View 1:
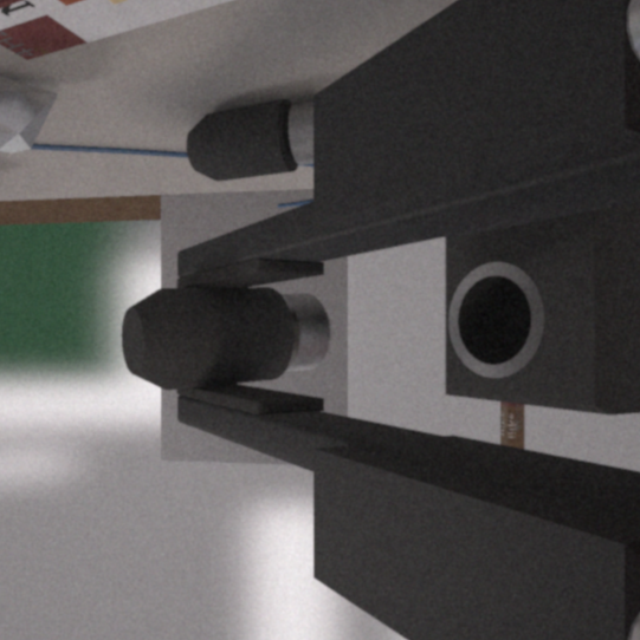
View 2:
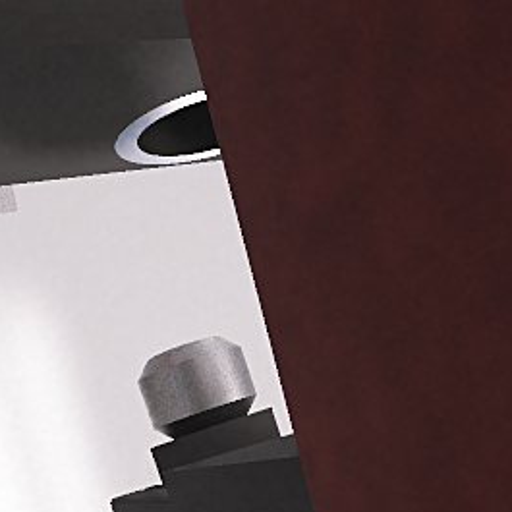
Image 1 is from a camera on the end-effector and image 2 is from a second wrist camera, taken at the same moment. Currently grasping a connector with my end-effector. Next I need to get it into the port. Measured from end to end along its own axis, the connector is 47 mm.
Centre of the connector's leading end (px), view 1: (315, 331)
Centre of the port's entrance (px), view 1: (492, 320)
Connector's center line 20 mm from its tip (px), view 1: (245, 334)
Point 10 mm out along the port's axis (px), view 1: (456, 319)
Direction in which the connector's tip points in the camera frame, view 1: [0.89, -0.05, 0.46]
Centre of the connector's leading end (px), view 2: (183, 349)
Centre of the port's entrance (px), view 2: (210, 126)
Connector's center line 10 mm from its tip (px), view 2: (203, 405)
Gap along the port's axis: 24 mm
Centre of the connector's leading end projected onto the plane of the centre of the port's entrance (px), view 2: (146, 205)
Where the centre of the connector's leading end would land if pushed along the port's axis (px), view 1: (393, 331)
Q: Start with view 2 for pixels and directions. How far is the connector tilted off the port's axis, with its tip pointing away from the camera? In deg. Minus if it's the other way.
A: 3
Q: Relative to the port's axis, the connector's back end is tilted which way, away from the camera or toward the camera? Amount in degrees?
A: 3° toward
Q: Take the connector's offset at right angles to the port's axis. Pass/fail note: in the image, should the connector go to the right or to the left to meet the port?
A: To the right
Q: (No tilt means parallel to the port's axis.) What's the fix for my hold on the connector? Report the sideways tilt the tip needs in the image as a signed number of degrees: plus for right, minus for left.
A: 5°
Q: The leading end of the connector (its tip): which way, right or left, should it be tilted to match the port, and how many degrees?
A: Right, 5°
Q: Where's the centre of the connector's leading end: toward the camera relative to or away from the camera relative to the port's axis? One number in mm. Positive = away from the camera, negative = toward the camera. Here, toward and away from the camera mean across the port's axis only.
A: 30
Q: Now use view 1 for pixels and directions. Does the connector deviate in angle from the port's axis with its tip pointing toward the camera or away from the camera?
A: Away
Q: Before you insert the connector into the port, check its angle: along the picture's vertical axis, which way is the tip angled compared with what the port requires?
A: Up
